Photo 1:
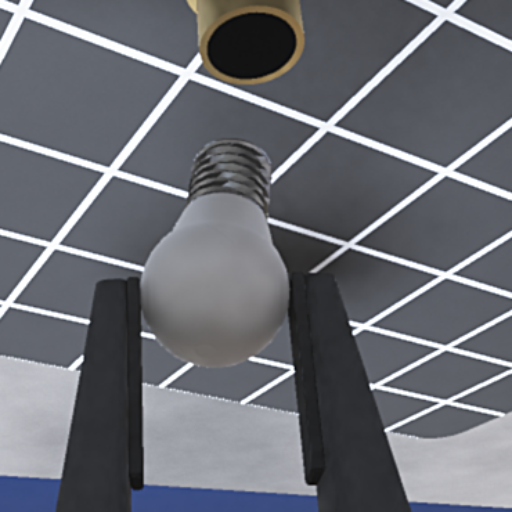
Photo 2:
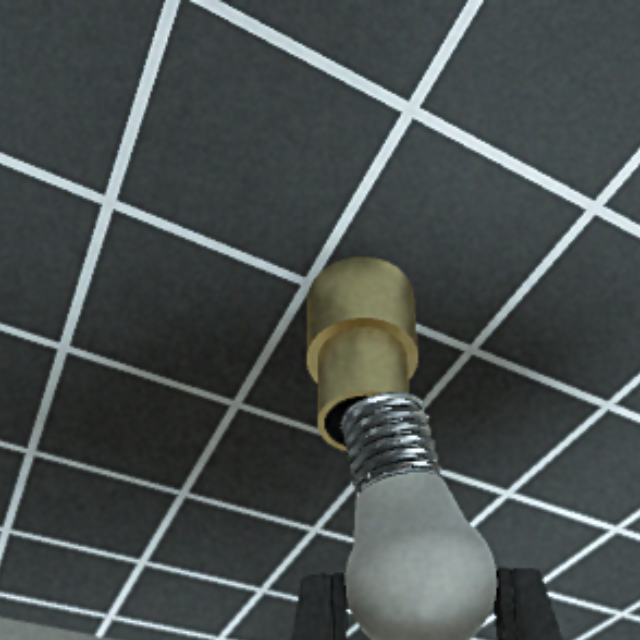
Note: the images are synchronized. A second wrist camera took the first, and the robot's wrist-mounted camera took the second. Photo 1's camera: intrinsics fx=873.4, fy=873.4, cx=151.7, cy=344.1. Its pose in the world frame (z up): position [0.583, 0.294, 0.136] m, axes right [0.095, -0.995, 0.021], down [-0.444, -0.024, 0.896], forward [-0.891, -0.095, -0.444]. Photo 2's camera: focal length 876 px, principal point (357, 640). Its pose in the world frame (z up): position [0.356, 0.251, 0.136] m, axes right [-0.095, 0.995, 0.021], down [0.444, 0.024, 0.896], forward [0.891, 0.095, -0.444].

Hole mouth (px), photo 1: (251, 47)
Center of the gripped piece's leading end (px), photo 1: (232, 167)
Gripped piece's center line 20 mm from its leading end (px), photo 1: (220, 251)
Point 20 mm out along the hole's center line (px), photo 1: (260, 145)
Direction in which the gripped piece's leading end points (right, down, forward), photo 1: [0.15, -0.79, 0.60]
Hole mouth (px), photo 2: (364, 423)
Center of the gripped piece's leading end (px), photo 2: (382, 414)
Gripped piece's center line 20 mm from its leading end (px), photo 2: (408, 529)
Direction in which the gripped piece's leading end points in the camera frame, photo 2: [-0.19, -0.95, 0.26]
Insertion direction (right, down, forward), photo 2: [-0.02, -0.90, 0.44]
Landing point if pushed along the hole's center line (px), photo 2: (379, 358)
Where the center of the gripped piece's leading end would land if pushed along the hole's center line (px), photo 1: (228, 114)
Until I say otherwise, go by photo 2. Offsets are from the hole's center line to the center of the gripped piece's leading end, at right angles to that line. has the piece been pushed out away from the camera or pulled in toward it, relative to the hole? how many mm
pulled in toward the camera, 16 mm
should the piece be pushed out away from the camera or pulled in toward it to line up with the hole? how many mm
pushed out away from the camera, 16 mm
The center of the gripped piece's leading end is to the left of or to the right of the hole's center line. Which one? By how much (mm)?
3 mm right
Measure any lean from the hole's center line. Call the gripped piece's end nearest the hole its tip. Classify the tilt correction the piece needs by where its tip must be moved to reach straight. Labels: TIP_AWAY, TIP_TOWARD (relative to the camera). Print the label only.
TIP_AWAY
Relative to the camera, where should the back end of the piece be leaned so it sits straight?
Toward the camera
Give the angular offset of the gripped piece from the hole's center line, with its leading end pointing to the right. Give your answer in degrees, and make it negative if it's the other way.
-10
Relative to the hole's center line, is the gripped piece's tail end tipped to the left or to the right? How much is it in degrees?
10° right
